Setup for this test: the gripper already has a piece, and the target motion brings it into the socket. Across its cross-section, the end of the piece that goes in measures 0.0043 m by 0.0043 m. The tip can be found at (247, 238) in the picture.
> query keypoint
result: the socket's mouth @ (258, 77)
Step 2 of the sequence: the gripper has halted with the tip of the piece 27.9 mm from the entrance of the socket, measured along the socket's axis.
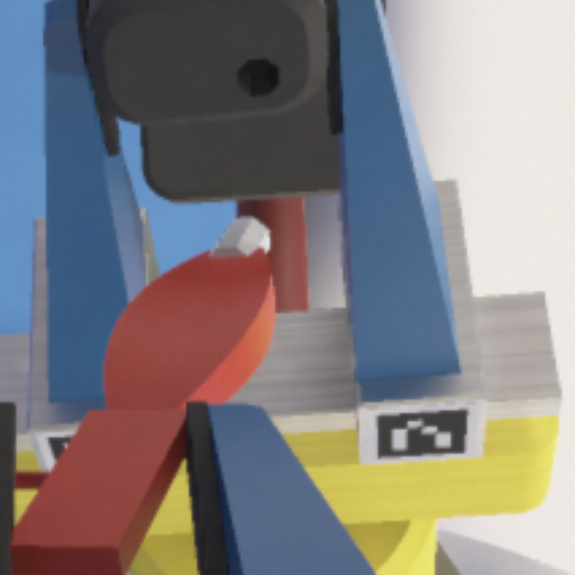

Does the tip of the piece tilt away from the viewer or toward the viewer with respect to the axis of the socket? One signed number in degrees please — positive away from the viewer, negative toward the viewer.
+14

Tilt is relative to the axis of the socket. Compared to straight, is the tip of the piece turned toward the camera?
No

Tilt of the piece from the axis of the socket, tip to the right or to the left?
Right

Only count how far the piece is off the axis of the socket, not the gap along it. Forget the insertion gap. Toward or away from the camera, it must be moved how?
Toward the camera

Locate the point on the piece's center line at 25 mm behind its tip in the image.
(184, 349)

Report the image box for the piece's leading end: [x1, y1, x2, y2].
[224, 216, 270, 259]

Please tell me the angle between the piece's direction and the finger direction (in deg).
20°

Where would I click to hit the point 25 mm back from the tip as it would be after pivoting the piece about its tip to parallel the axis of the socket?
(252, 413)

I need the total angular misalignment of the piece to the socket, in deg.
19°
